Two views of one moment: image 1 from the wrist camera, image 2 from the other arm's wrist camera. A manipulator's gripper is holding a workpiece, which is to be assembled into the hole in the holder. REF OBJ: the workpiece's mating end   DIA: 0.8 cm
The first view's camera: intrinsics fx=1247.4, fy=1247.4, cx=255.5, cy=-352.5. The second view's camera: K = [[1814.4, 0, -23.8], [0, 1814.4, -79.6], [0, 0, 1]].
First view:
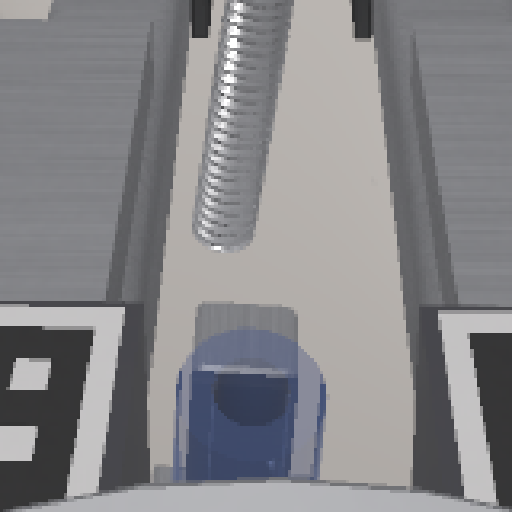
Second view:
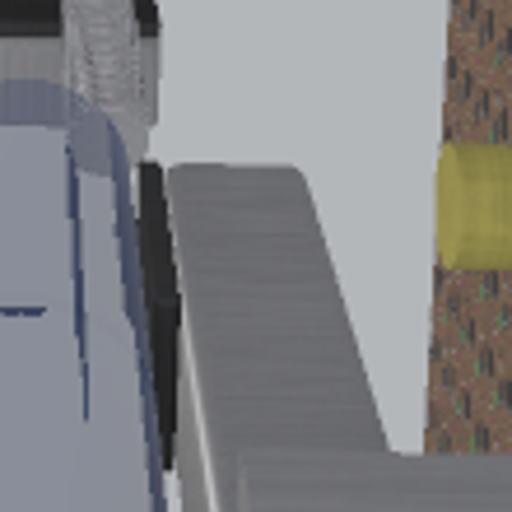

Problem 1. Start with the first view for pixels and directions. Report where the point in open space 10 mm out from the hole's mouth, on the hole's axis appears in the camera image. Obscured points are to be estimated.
[257, 326]
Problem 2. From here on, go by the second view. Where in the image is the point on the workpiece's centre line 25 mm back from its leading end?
[99, 25]
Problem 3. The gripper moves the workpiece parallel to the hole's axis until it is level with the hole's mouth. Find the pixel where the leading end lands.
[115, 227]
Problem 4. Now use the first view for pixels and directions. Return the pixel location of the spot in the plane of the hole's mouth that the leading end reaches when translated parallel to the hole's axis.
[215, 333]
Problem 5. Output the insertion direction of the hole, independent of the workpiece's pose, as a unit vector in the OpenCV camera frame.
[-0.06, 0.95, 0.31]
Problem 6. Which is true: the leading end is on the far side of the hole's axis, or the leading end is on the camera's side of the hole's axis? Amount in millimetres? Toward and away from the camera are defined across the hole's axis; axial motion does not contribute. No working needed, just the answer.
far side, 8 mm
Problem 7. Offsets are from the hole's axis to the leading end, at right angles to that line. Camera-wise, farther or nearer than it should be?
Farther
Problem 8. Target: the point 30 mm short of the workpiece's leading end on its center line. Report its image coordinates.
[256, 21]
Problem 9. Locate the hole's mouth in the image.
[251, 391]
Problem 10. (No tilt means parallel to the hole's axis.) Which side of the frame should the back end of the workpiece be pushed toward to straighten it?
Left
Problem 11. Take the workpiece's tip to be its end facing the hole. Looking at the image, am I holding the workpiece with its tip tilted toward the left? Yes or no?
Yes
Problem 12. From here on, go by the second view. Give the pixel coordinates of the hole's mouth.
[23, 176]
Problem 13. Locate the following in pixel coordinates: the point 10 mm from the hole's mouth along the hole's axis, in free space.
[23, 125]
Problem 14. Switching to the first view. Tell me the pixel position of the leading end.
[222, 229]
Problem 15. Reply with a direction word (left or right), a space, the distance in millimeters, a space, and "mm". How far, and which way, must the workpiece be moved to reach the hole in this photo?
right 5 mm
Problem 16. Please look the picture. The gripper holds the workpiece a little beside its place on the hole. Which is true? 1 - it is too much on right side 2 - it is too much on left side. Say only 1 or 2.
2
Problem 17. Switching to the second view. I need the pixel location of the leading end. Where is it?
[107, 143]
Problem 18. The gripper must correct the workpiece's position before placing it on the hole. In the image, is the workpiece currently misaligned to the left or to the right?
To the right
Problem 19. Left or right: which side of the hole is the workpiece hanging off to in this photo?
right
